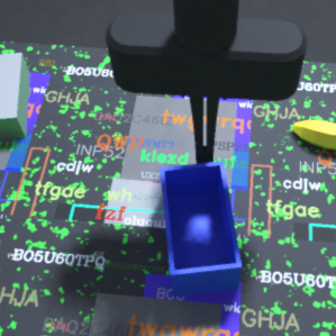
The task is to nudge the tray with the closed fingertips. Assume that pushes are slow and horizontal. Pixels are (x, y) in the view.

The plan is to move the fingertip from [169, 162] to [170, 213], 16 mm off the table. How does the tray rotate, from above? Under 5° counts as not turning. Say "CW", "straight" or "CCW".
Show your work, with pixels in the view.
In the view, it goes mostly down.
The center of mass is at [198, 230].
The push's line passes left of the center of mass.
Pushing down, left of the center of mass, turns it counterclockwise.
Answer: CCW
